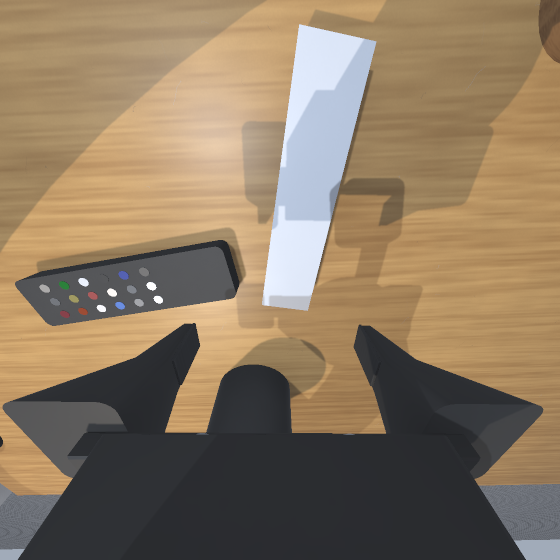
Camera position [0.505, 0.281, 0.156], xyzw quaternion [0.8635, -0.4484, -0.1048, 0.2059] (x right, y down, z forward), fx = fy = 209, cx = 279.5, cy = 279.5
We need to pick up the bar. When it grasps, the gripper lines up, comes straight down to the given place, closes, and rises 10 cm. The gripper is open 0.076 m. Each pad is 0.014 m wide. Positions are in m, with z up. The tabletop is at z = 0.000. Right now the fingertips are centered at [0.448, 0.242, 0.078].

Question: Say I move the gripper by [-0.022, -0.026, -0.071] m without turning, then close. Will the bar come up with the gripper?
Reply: No.
